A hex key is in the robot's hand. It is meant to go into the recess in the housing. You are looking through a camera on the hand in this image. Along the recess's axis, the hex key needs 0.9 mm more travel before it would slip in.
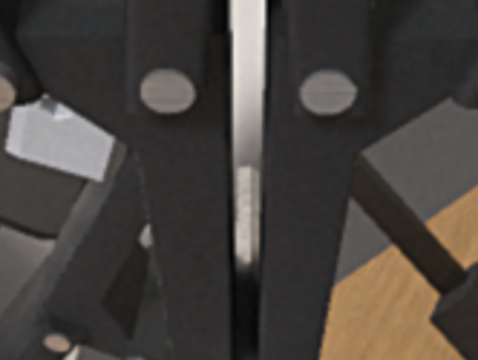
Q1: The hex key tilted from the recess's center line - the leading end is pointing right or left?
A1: left

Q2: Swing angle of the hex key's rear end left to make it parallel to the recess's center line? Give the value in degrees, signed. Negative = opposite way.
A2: 7

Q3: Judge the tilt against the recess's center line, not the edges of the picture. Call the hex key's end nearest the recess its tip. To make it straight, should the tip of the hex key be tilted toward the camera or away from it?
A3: The tip should be tilted 5° toward the camera.

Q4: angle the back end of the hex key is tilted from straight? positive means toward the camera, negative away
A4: +5°

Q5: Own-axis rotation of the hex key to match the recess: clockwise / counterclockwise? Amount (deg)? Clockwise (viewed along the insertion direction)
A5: Hard to tell from this view: somewhere between 12 deg clockwise and 27 deg counterclockwise. I'd look again from closer, or from another side.

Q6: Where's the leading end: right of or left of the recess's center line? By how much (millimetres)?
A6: 28.2 mm right

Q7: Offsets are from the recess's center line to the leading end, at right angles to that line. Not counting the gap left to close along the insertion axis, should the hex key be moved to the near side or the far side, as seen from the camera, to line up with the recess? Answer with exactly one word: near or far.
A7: near

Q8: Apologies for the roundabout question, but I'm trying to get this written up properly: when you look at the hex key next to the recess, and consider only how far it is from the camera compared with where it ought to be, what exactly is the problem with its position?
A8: It's too far from the camera
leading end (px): (246, 173)
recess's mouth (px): (56, 107)
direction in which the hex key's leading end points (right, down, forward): [0.01, -0.82, 0.58]
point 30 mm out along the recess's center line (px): (1, 286)
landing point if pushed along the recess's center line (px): (247, 168)
